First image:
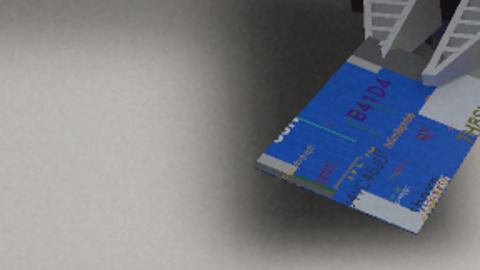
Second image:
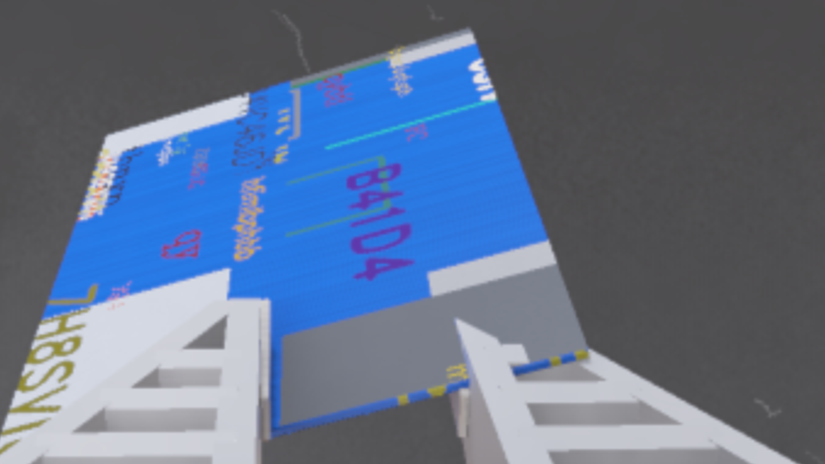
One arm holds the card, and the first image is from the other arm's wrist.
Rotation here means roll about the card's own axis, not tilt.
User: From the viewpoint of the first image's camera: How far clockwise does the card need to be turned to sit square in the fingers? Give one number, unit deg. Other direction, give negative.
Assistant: -17
